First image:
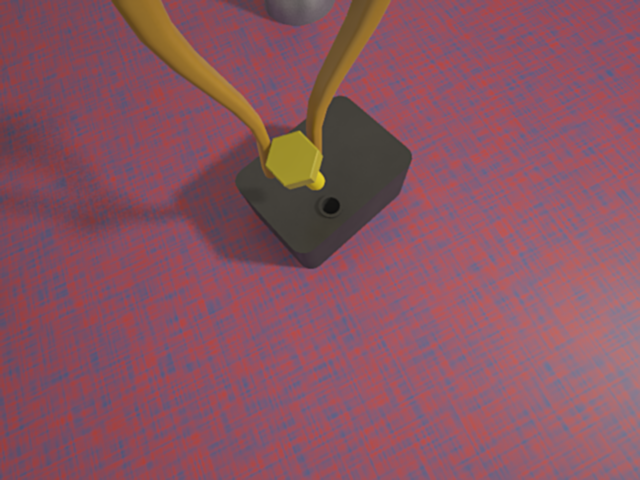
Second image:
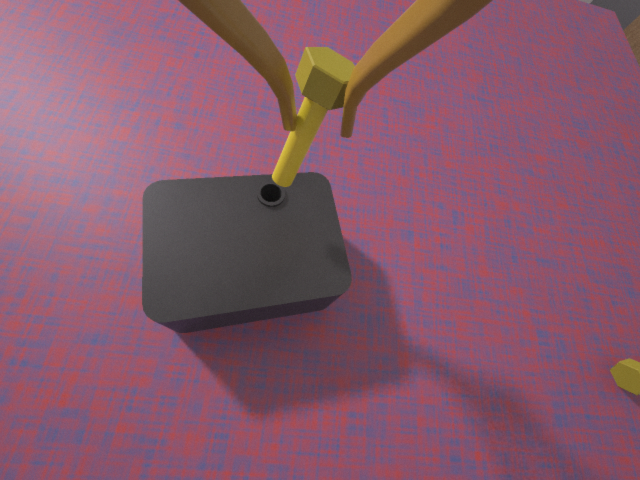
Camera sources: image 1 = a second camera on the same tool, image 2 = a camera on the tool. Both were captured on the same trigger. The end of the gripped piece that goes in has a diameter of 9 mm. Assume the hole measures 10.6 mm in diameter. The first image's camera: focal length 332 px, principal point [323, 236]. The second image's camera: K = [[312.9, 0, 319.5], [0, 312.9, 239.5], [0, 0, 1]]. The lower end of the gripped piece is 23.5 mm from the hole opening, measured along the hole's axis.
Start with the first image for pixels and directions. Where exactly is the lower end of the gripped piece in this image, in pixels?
[315, 181]
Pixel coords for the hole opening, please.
[330, 205]
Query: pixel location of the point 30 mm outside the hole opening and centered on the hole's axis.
[328, 181]
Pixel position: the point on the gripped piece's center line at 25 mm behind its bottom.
[306, 172]
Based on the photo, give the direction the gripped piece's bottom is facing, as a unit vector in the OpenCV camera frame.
[0.14, -0.01, 0.99]
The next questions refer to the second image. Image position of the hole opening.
[271, 192]
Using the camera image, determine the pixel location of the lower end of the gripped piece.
[282, 178]
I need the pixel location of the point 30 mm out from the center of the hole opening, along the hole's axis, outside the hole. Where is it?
[274, 156]
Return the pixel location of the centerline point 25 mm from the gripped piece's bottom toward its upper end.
[303, 132]
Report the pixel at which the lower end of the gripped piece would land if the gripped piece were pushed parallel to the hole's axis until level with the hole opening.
[278, 205]
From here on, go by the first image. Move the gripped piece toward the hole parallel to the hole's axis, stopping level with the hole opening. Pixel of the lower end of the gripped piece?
[319, 200]
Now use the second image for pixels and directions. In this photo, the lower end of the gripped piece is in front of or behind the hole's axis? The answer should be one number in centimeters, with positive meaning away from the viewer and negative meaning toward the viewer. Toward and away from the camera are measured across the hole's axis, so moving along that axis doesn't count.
-0.62
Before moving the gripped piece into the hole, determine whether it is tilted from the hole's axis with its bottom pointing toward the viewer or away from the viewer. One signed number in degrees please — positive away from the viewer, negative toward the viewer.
-14
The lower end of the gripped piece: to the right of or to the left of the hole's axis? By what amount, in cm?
Right, 0.42 cm
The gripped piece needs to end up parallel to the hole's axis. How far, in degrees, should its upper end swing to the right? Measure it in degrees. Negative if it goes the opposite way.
-12
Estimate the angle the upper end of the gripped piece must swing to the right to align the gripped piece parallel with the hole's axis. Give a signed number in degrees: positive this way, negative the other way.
-12
